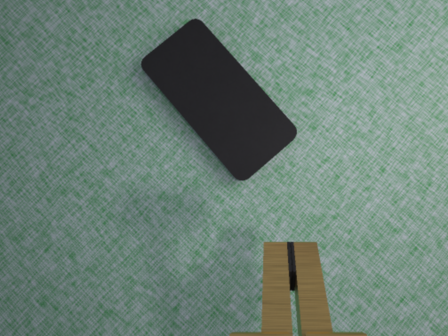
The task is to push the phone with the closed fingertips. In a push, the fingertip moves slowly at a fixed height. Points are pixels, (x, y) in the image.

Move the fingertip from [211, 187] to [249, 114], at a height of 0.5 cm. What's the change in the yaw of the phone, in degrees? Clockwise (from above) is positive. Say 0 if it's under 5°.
-34
